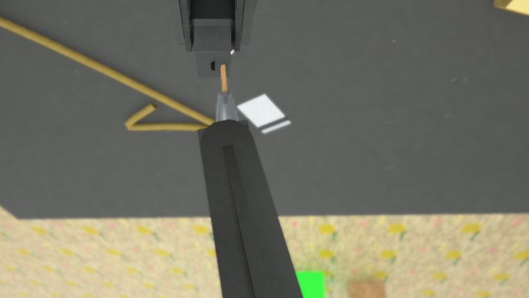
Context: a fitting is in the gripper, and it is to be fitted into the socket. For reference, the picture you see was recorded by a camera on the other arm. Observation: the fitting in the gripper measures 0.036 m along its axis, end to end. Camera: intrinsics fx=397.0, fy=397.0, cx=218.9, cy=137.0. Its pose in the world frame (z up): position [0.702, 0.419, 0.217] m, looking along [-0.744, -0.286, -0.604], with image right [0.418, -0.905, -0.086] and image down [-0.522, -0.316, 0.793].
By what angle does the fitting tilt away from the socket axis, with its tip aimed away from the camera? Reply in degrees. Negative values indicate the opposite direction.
-13
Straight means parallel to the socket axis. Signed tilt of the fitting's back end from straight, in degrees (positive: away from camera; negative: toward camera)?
+13°
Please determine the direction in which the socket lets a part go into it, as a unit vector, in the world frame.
[0.25, 0.21, -0.94]
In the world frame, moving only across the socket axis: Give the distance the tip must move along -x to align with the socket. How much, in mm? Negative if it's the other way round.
4.4
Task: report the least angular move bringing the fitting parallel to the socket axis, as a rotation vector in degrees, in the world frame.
[-9, 10, 0]
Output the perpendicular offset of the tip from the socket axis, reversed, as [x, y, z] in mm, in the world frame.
[-4.4, 1.7, -0.8]
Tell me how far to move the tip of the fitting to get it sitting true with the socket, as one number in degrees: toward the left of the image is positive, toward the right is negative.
-4°
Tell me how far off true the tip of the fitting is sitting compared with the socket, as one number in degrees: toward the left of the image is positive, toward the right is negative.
4°
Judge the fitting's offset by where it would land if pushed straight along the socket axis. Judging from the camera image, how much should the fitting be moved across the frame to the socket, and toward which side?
3.3 mm toward the left
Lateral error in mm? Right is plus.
3.3 mm
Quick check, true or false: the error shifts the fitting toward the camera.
True
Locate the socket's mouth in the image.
[212, 66]
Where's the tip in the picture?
[222, 67]
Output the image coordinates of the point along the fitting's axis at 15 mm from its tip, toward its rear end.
[226, 112]
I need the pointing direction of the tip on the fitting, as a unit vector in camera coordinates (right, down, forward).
[-0.08, -0.99, 0.10]
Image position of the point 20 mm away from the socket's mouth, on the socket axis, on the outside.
[212, 121]
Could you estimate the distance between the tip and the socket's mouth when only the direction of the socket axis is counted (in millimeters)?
2.3 mm
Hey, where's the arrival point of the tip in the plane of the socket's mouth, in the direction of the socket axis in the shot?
[222, 60]
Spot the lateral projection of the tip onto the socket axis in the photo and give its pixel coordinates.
[212, 72]
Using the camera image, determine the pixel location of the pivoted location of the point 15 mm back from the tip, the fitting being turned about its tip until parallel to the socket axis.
[222, 109]
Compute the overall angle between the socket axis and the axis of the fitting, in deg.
14°
